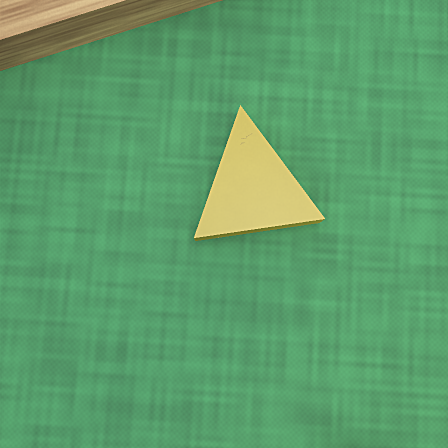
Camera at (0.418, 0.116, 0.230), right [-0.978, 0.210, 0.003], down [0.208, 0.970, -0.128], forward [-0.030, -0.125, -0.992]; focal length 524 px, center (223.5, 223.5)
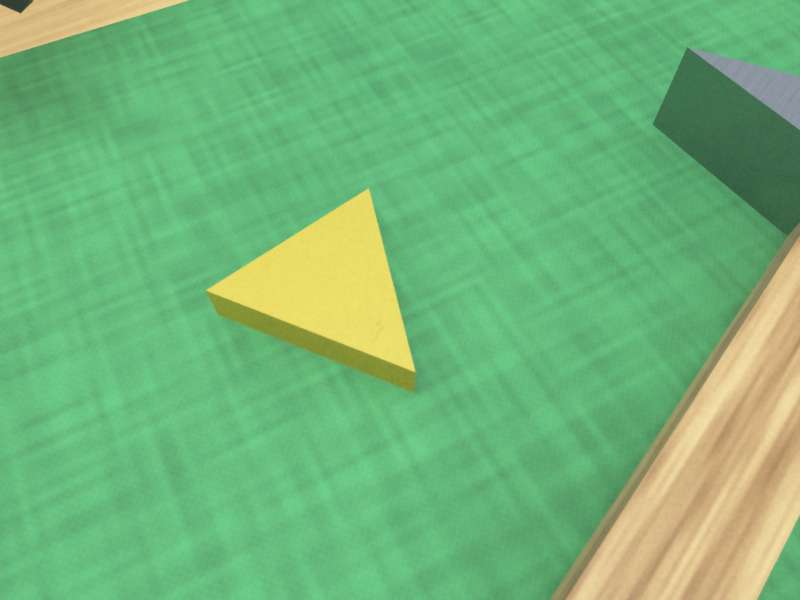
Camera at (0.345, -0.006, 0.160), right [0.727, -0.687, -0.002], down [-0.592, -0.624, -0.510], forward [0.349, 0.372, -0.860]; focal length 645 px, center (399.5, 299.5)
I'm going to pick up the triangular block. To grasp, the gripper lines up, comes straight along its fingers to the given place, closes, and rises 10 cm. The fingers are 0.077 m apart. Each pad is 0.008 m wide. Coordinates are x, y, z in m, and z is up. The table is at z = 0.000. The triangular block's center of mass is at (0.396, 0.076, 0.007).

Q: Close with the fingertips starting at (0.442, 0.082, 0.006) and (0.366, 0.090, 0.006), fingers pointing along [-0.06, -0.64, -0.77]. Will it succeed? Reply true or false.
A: true
